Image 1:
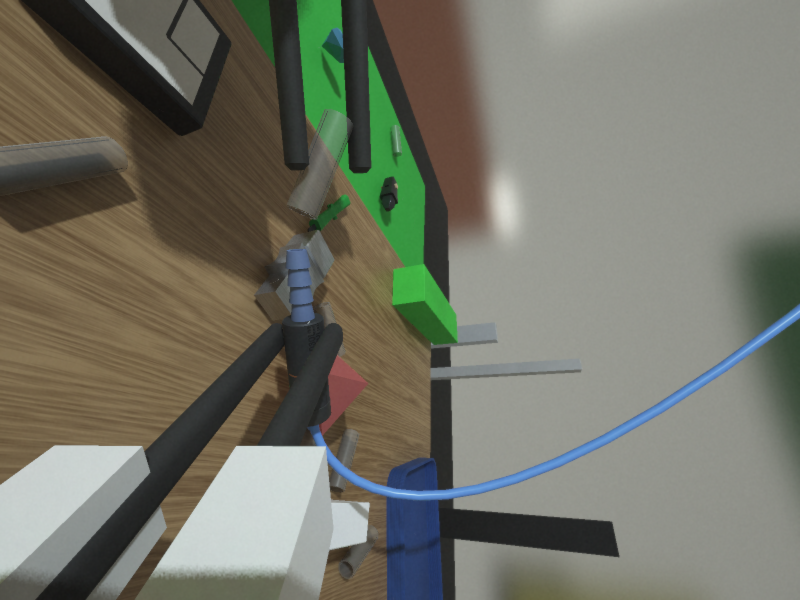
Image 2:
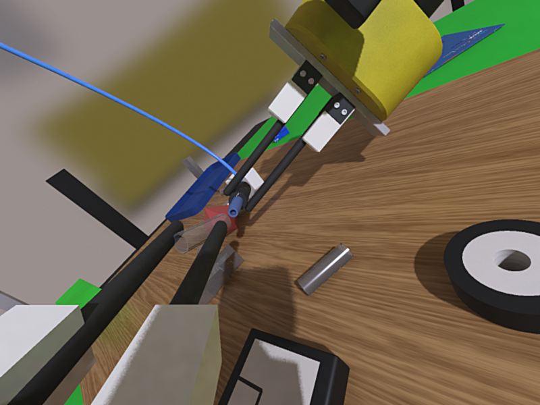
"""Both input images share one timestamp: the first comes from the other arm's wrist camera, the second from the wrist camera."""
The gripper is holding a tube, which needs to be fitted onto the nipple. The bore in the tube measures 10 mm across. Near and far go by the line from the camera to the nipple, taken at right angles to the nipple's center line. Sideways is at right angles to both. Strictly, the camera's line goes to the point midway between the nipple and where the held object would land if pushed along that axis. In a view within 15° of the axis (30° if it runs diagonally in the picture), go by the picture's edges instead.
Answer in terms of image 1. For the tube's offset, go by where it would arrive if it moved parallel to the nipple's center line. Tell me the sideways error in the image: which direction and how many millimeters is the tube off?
Right, 3.2 mm

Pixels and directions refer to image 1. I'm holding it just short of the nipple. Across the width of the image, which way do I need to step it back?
To the left.

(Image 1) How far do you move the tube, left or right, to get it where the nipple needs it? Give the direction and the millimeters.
3.2 mm left

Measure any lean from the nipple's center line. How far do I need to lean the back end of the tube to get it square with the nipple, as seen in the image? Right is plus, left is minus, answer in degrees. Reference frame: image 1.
-26°

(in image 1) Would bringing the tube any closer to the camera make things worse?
No

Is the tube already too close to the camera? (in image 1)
No

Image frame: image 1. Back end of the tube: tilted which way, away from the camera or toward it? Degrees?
Away from the camera, 9°

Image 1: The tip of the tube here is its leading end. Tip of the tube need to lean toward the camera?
No

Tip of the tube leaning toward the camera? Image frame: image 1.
Yes
